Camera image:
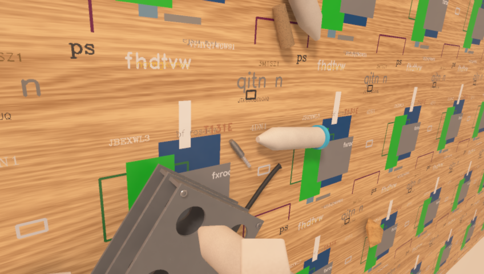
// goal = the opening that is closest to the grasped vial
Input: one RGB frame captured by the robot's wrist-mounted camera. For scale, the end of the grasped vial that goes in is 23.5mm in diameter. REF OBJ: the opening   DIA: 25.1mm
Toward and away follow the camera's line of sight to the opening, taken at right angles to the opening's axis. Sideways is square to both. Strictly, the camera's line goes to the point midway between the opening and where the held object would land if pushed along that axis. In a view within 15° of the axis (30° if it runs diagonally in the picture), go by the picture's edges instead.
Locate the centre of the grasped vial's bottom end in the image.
[201, 230]

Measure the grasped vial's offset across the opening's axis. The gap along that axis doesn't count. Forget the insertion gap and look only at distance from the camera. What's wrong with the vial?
Too close to the camera.

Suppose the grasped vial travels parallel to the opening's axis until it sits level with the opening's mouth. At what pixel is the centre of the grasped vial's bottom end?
[184, 213]

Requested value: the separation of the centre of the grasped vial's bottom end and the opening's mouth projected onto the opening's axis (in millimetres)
25 mm

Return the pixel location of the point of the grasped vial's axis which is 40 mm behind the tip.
[234, 258]

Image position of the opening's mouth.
[191, 221]

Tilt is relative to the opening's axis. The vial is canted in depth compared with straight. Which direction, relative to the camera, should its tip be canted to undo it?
Toward the camera

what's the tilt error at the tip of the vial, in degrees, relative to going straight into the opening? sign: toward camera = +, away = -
-6°

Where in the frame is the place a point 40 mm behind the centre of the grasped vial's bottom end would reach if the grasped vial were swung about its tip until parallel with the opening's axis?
[235, 265]
